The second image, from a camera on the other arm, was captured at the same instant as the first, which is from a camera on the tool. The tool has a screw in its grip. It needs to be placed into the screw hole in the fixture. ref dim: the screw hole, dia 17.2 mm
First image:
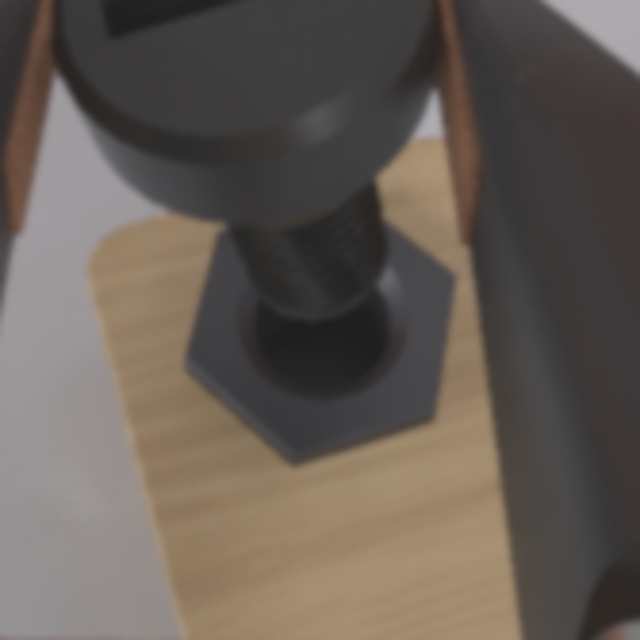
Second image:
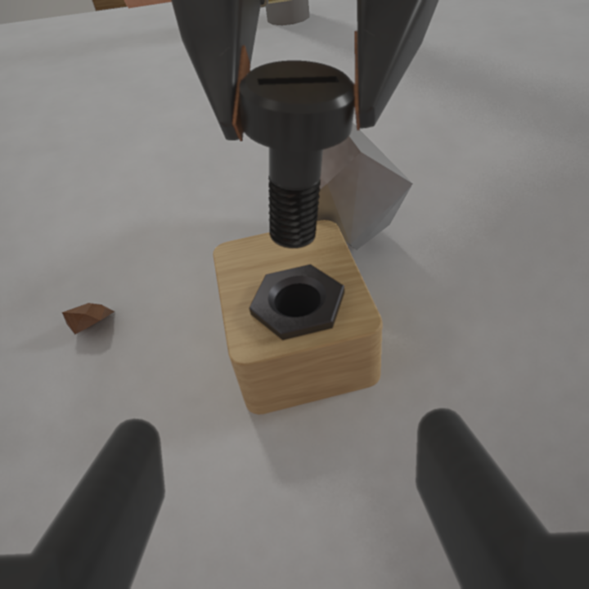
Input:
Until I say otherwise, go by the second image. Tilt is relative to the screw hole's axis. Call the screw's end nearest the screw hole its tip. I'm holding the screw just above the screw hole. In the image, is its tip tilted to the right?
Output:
No
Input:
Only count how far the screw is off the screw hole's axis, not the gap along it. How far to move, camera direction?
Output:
3 mm toward the camera.
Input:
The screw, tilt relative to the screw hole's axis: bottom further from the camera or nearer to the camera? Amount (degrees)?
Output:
Further, 1°
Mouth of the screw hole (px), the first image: (322, 316)
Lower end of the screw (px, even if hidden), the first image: (317, 252)
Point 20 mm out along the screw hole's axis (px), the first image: (324, 245)
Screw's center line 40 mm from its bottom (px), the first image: (254, 53)
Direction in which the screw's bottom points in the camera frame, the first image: [0.16, 0.55, 0.82]
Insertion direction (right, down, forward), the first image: [0.02, 0.57, 0.82]
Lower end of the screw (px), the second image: (292, 234)
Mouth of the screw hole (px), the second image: (296, 295)
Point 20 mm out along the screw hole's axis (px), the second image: (290, 254)
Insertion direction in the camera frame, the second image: [0.11, 0.69, 0.71]
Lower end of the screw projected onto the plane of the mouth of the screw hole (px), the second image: (300, 289)
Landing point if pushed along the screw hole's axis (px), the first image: (315, 343)
